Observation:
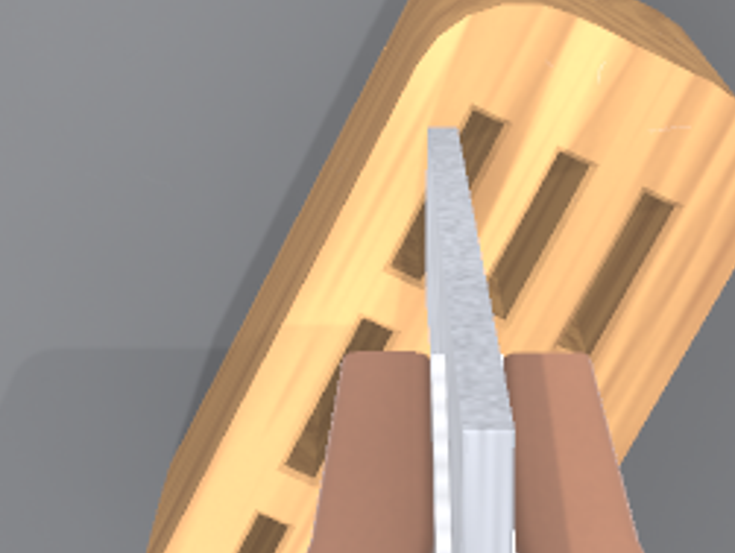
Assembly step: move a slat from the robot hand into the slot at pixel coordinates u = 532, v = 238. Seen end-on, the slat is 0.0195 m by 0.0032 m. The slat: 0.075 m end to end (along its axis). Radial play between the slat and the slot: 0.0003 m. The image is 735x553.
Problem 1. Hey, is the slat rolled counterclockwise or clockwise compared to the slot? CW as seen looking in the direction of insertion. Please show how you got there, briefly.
Across its leading end, its midline runs from (426, 213) to (456, 213)
Matched to the slot, that would run from (428, 206) to (454, 219)
So it's rolled about 26° counterclockwise
=> counterclockwise
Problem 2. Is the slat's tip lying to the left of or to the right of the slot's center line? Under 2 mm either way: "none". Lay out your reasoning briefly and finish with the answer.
Leading end at (441, 213), slot at (532, 238)
Gap along the axis ≈ 0.5 mm
Pushed straight in, it lands at (441, 211)
Its miss has a component of 84.9 px left
Scale that way ≈ 9.22 px/mm
Offset = 84.9 / 9.22 = 9.2 mm
=> left
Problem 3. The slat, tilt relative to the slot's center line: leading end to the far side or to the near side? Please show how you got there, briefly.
If it were straight, the slat would be seen about 20° from end-on
It's seen about 18° from end-on
Its back end leans 20 - 18 = 2° to the near side, so its leading end points to the far side
=> far side
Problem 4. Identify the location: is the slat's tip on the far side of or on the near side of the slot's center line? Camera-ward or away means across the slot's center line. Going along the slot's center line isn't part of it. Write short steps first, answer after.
Leading end at (441, 213), slot at (532, 238)
Gap along the axis ≈ 0.5 mm
Pushed straight in, it lands at (441, 211)
Its miss has a component of 42.2 px to the near side
Scale that way ≈ 8.71 px/mm
Offset = 42.2 / 8.71 = 4.8 mm
=> near side
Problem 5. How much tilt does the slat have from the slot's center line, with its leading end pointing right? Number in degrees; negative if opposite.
-1
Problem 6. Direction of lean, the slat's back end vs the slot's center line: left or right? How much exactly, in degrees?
1° right
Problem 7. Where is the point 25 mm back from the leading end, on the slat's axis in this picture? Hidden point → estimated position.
(451, 294)
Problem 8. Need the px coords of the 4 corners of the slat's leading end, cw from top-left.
(427, 126), (456, 126), (455, 298), (425, 298)
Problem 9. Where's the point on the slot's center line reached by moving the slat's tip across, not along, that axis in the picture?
(532, 240)
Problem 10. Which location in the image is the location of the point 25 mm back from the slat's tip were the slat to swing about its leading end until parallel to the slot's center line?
(450, 303)
